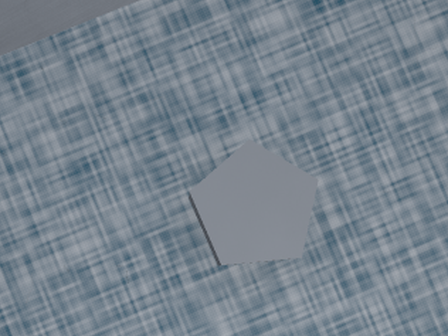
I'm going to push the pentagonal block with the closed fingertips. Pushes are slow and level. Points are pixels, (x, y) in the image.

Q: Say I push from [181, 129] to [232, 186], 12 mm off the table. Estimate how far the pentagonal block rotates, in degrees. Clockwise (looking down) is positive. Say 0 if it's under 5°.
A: 0
